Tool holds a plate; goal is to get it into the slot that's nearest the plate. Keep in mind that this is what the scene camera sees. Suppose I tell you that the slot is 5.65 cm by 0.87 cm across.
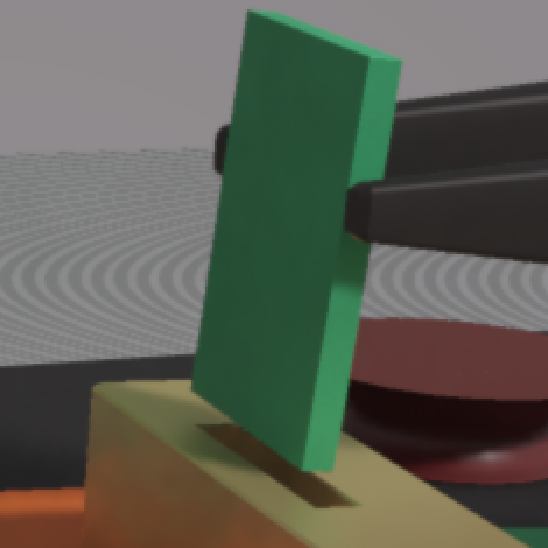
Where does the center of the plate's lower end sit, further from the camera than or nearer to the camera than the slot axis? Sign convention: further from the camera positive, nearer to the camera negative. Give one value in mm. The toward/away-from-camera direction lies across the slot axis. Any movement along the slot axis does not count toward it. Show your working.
Lower end at [258, 429], slot at [275, 463]
Gap along the axis ≈ 2.8 mm
Pushed straight in, it lands at [257, 443]
Its miss has a component of 18.2 px further from the camera
Scale that way ≈ 1.36 px/mm
Offset = 18.2 / 1.36 = 13.4 mm
So: +13.4

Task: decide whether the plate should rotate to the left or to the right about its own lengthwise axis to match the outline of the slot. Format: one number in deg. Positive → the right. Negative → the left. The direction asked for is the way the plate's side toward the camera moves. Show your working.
Across its lower end, its midline runs from [243, 429] to [273, 430]
Matched to the slot, that would run from [243, 429] to [273, 430]
So it's rolled about 0°
So: 0

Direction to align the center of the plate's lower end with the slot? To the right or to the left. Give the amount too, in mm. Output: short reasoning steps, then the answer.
Lower end at [258, 429], slot at [275, 463]
Gap along the axis ≈ 2.8 mm
Pushed straight in, it lands at [257, 443]
Its miss has a component of 19.5 px to the left
Scale that way ≈ 5.15 px/mm
Offset = 19.5 / 5.15 = 3.8 mm
So: 3.8 mm right
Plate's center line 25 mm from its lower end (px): [278, 306]
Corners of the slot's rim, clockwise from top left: [197, 425], [237, 424], [360, 505], [316, 507]
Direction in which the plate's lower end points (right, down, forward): [-0.12, 0.94, 0.33]
